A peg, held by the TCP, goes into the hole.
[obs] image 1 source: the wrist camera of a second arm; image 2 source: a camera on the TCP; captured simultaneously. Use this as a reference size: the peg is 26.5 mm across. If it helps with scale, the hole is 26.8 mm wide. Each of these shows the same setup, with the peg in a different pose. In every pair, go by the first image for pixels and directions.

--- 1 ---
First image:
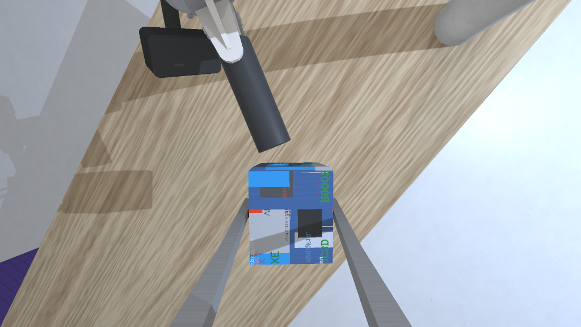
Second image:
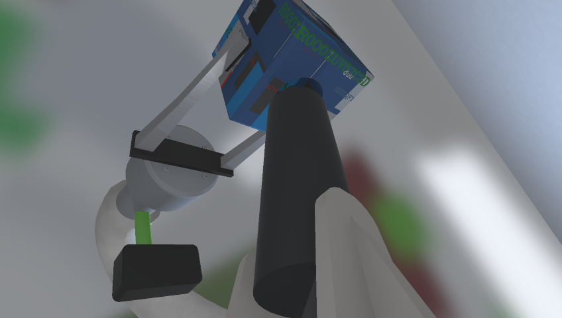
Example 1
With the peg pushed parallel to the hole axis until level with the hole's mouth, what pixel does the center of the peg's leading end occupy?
(275, 164)
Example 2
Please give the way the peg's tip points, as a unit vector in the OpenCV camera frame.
[0.38, 0.92, 0.06]
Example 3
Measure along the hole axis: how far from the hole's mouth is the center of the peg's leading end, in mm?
14.0 mm

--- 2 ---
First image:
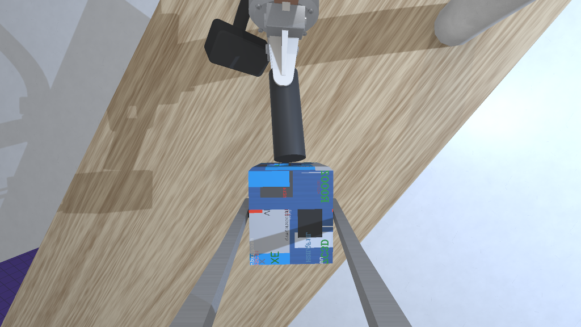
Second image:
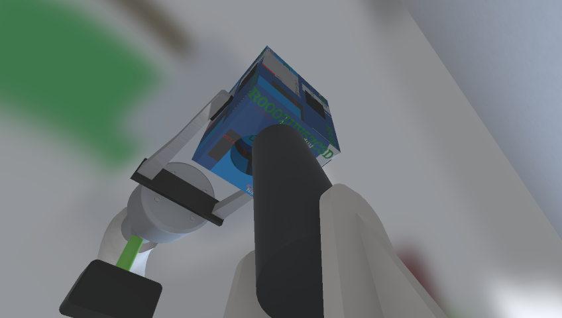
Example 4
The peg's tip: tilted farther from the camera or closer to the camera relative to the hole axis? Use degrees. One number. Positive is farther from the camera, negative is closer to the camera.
-16
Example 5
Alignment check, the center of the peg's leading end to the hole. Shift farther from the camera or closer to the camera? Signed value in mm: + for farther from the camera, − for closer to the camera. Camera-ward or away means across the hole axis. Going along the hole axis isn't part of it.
-13.5
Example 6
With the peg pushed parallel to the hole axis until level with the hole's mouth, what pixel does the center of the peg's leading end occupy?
(290, 163)
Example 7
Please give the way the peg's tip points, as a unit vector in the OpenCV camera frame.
[0.08, 0.97, -0.22]
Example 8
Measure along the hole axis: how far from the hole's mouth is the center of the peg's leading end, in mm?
4.0 mm

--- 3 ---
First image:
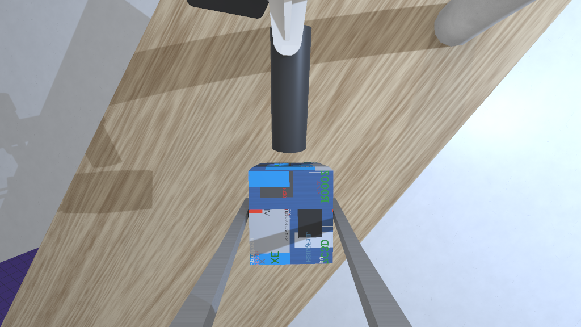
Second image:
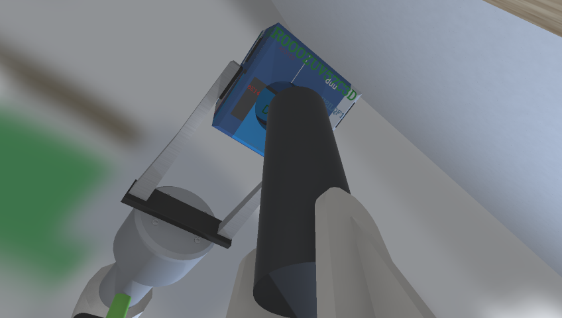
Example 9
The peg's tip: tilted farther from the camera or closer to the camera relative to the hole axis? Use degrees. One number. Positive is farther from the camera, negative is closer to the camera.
19
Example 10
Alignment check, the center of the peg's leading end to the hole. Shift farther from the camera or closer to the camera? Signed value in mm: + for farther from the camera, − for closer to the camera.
-2.8
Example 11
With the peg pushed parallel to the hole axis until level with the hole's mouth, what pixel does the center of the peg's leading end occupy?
(289, 164)
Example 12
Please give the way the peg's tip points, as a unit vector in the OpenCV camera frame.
[-0.02, 0.92, 0.38]
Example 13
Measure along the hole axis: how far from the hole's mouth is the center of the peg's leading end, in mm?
13.3 mm
